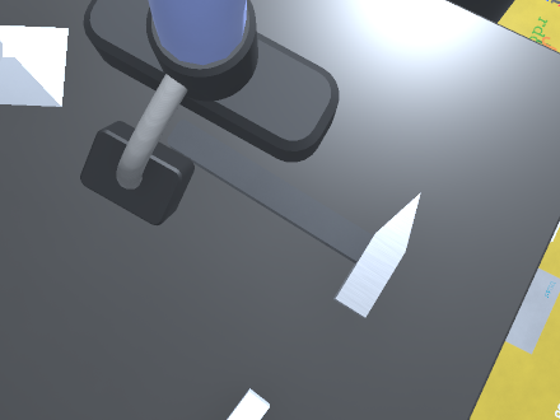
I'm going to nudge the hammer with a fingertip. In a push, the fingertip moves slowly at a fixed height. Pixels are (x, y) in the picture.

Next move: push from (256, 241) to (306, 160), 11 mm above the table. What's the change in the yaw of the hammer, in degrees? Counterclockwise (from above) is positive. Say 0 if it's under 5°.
-33
